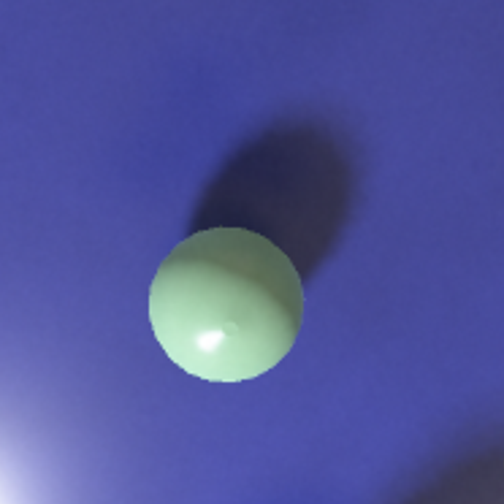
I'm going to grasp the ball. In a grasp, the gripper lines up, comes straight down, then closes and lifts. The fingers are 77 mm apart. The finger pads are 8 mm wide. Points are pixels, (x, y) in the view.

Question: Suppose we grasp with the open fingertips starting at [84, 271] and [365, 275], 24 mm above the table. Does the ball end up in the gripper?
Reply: Yes.
